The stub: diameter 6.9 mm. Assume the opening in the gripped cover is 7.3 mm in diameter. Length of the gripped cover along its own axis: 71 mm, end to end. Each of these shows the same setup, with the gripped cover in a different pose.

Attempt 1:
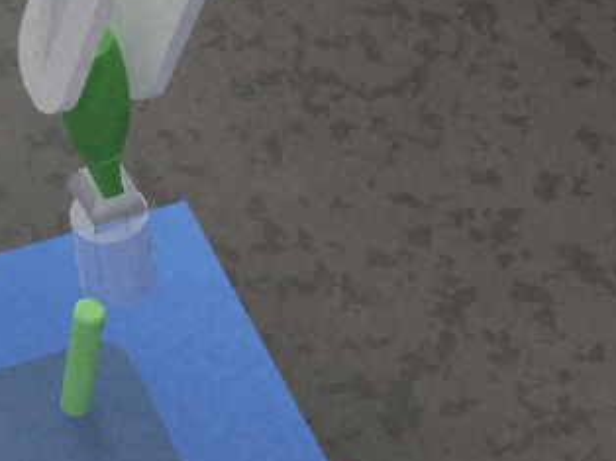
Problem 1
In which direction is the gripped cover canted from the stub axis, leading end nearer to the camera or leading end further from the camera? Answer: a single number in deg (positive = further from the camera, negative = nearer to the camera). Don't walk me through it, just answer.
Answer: -1.3

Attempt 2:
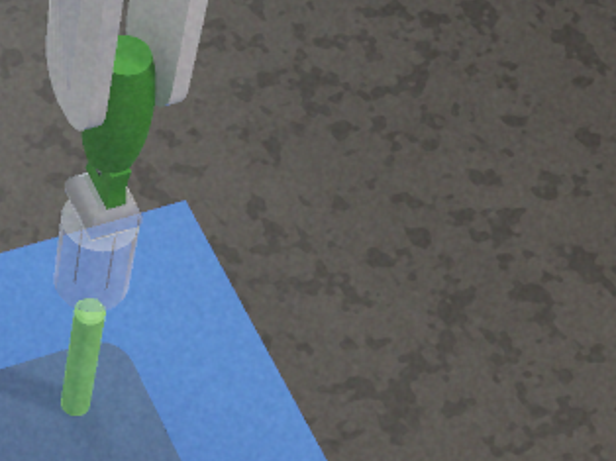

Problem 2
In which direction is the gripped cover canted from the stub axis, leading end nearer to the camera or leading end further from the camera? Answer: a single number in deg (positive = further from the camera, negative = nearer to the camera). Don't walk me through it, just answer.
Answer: -0.2

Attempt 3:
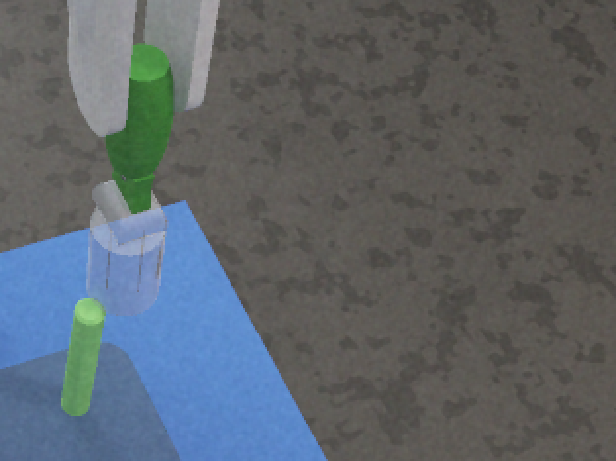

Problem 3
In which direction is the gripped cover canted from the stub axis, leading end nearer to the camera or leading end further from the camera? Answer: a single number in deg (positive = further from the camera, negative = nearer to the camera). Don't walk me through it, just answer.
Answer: -1.3

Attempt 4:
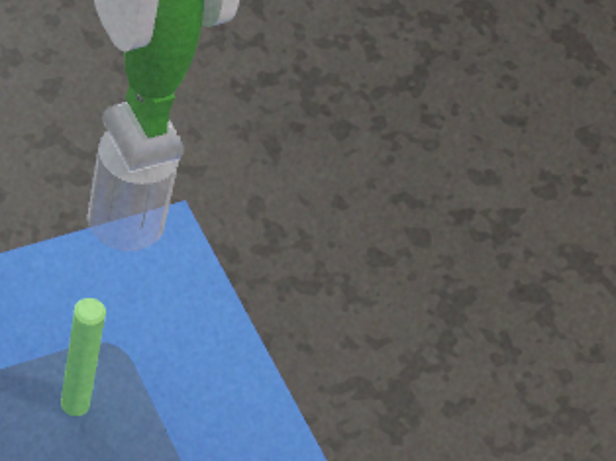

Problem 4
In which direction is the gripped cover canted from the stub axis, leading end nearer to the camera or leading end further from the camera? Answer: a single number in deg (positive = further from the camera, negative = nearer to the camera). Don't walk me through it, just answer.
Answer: -1.2

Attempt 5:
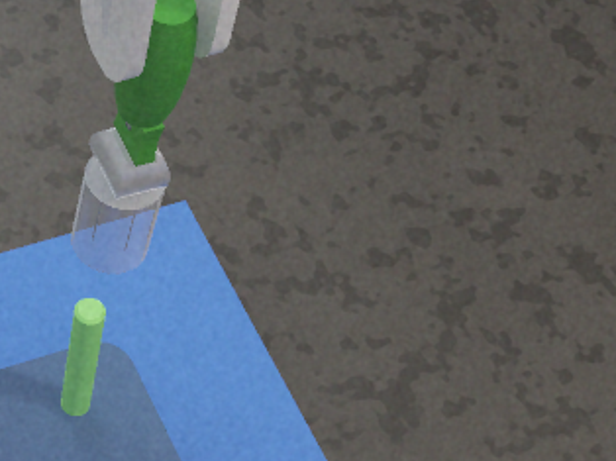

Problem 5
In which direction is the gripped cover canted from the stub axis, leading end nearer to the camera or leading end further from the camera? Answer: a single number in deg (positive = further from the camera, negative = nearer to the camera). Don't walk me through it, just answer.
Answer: 0.2

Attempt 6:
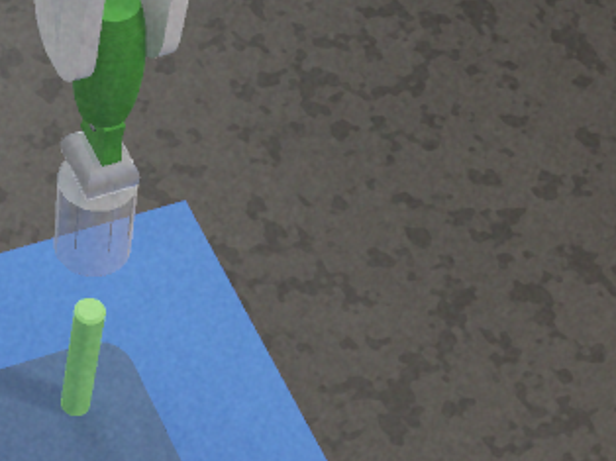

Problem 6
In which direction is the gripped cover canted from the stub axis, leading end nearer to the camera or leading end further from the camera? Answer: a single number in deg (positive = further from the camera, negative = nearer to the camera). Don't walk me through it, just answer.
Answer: -0.9
